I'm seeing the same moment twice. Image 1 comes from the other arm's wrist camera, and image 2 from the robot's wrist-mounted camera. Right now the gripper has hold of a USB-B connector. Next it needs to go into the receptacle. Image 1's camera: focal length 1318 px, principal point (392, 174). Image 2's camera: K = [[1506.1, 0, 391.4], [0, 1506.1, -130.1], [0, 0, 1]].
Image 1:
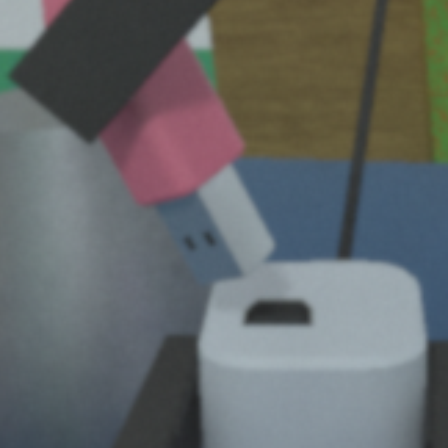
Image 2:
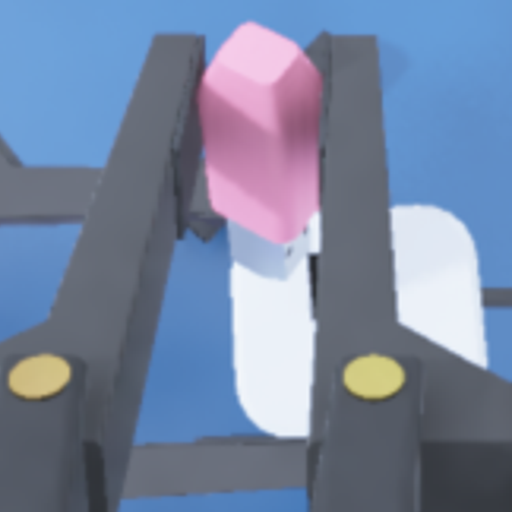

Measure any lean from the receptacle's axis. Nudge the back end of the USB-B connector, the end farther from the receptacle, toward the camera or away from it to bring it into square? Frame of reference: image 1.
Toward the camera
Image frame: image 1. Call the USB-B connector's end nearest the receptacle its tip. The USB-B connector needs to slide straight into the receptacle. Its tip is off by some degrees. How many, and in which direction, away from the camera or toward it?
4 degrees, toward the camera.
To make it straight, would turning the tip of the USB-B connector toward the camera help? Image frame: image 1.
No
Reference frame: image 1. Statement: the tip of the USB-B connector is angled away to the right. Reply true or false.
true
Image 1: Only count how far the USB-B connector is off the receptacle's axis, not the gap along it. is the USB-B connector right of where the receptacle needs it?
no
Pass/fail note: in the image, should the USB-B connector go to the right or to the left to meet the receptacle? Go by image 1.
To the right
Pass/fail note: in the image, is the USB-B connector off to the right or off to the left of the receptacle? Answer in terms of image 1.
Off to the left
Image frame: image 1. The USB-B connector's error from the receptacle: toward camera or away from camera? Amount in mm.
Toward camera, 7.3 mm.
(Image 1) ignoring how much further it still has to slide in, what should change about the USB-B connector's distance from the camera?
make it farther
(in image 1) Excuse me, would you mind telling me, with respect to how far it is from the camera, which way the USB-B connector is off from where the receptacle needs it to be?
Too near the camera
